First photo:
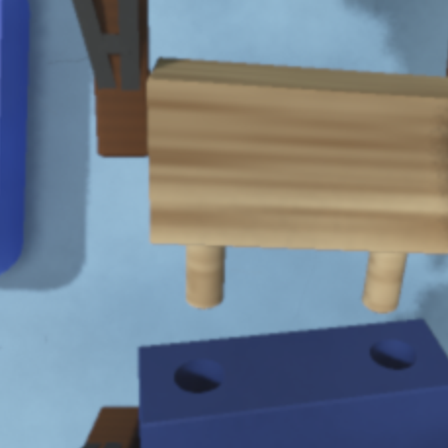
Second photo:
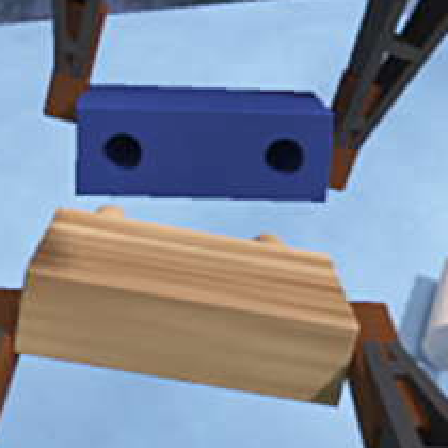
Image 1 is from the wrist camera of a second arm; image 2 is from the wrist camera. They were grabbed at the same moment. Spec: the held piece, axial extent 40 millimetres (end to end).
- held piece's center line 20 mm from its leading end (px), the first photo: (303, 201)

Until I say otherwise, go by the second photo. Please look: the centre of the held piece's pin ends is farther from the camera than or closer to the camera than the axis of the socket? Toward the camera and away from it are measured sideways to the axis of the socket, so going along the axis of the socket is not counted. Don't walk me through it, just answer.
farther

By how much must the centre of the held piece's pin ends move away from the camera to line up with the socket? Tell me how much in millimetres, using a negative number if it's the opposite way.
-15.2

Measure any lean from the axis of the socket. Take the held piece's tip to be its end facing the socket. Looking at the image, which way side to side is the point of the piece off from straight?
Right

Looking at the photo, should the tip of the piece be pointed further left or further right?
It should be pointed further left.
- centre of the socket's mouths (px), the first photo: (299, 364)
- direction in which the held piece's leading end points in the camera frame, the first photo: [-0.09, 0.88, 0.46]
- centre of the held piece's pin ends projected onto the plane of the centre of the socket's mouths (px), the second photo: (188, 231)

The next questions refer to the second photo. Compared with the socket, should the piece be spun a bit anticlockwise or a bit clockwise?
anticlockwise

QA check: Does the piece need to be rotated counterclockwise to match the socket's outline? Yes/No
Yes
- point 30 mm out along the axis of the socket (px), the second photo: (211, 209)
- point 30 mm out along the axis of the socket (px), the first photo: (310, 191)
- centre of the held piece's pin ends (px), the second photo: (188, 233)
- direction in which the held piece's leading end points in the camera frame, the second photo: [0.01, -0.21, 0.98]

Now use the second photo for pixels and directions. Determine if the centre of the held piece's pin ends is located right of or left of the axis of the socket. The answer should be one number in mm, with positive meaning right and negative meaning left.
-4.4

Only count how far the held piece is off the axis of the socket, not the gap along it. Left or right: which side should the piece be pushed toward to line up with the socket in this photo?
right
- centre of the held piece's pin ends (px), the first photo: (293, 302)

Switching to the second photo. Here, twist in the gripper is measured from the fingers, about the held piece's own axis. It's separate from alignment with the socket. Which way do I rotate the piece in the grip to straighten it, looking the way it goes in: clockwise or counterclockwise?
counterclockwise

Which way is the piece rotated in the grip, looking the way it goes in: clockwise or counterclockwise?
clockwise

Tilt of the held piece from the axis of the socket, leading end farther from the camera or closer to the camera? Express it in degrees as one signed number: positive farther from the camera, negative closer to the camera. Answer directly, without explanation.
0
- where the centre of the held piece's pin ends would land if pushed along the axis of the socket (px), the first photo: (293, 306)
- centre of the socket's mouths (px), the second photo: (203, 155)
